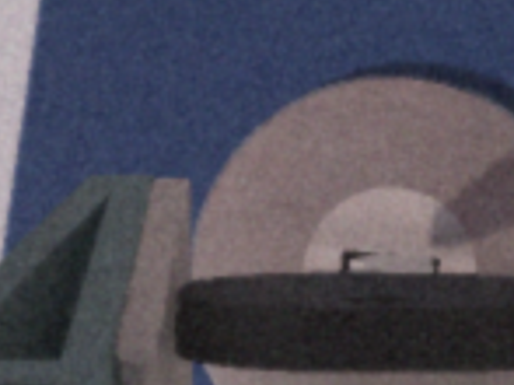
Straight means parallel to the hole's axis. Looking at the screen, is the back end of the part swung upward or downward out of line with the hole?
downward

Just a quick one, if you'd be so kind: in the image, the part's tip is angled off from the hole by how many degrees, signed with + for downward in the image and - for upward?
-9°

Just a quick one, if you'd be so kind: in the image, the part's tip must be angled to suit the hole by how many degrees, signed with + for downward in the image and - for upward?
+9°

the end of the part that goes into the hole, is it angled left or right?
left

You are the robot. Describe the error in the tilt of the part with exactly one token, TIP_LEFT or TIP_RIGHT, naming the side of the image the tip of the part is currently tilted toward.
TIP_LEFT

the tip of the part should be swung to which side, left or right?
right

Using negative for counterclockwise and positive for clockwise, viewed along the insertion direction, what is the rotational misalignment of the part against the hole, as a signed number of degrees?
-5°

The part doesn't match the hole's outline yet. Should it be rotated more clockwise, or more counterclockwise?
It should be rotated more clockwise.
